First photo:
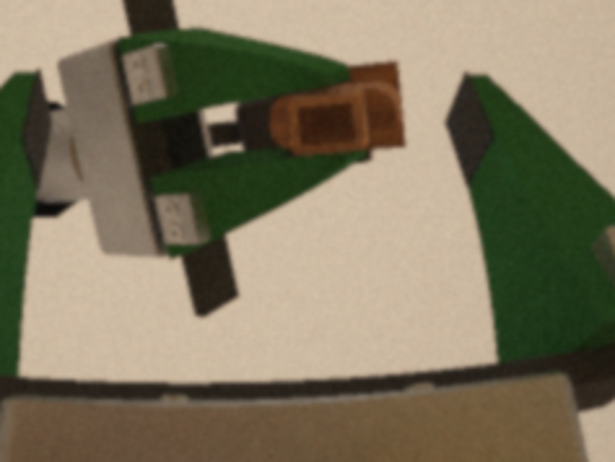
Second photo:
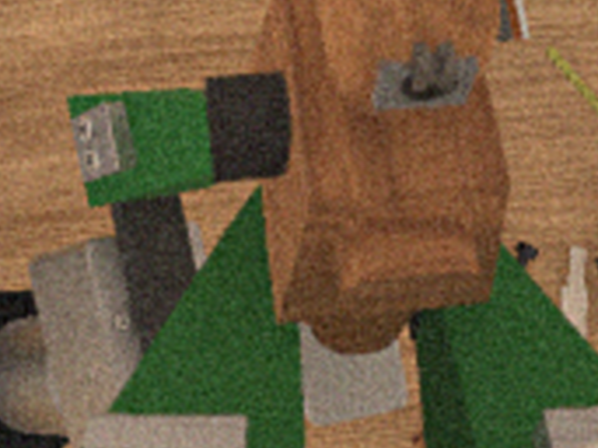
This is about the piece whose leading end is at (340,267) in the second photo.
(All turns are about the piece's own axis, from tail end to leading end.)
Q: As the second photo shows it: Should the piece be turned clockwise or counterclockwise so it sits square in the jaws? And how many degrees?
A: 6 degrees clockwise
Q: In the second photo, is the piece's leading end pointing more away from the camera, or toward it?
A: Away
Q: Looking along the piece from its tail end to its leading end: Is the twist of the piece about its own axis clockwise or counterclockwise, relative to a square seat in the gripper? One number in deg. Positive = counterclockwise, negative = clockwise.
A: 6
